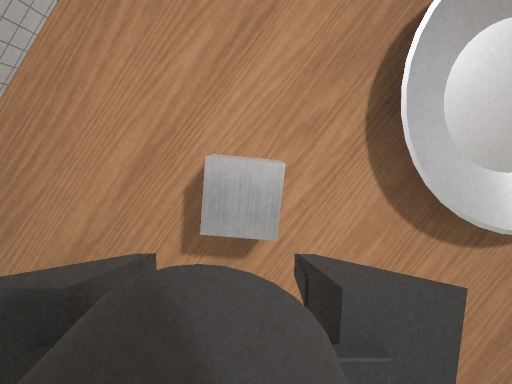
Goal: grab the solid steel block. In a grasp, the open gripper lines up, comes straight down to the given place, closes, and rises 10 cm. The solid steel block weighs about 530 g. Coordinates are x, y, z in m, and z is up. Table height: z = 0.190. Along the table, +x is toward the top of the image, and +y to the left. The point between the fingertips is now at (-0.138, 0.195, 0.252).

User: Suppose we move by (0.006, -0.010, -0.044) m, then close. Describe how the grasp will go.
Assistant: It's held firmly, and lifts cleanly.

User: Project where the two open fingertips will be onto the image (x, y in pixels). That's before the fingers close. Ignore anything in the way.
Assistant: (194, 227) and (300, 227)
